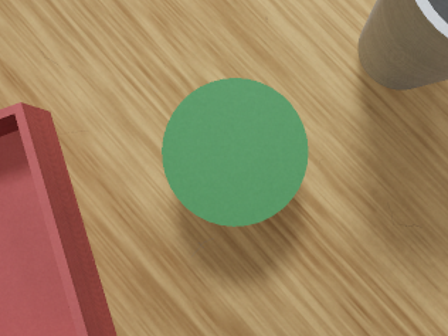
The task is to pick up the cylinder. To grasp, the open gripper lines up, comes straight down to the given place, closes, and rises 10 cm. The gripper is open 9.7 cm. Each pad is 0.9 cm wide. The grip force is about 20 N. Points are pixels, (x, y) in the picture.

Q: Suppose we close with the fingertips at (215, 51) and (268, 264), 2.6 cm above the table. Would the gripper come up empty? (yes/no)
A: no
